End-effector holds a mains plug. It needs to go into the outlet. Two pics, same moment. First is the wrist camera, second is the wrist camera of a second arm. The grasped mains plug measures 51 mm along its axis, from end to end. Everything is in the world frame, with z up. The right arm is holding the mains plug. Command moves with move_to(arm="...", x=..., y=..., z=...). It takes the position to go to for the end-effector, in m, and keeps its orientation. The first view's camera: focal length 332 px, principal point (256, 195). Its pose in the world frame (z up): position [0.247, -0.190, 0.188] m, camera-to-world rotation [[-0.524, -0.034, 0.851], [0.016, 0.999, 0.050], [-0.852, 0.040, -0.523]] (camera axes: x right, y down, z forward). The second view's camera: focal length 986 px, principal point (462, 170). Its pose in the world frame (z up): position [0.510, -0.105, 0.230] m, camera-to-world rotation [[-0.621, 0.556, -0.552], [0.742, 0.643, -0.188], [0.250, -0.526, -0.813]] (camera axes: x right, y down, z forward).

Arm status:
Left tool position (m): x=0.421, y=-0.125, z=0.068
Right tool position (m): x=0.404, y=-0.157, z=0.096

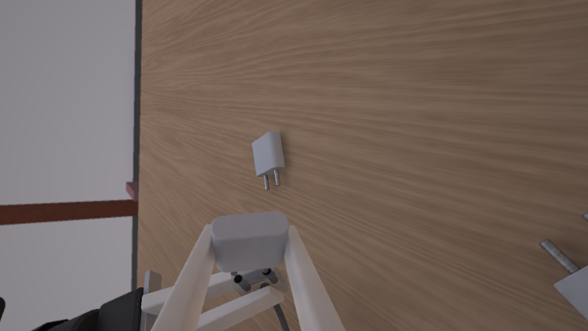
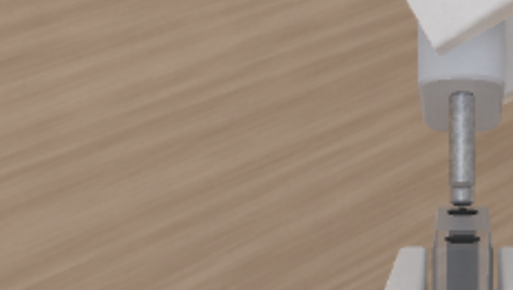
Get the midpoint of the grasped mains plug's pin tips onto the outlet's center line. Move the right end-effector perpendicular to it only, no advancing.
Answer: move_to(arm="right", x=0.404, y=-0.157, z=0.096)
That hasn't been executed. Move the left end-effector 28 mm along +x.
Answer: move_to(arm="left", x=0.449, y=-0.125, z=0.068)
